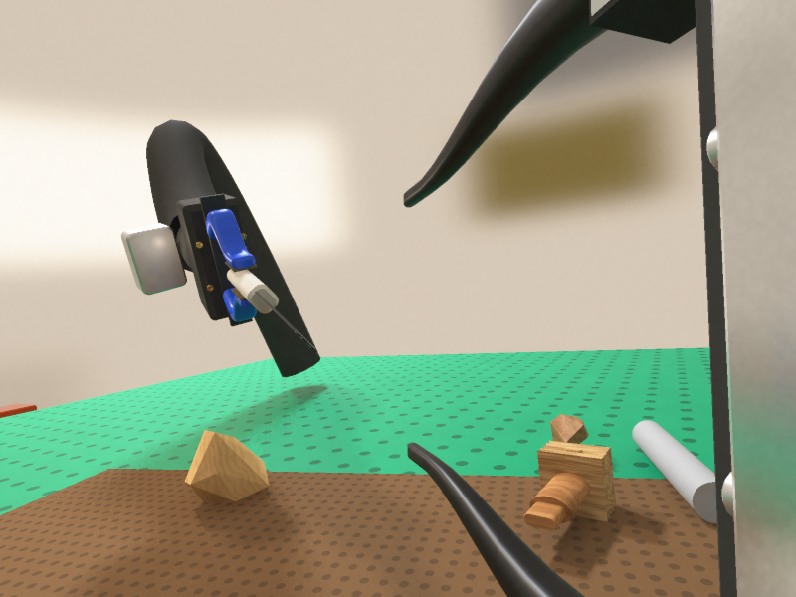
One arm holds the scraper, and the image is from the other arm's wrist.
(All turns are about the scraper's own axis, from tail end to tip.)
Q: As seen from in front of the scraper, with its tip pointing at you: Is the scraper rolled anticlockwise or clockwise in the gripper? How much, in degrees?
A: 32° anticlockwise
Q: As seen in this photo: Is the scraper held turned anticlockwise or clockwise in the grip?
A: Anticlockwise
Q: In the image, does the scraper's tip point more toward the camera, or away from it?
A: Toward
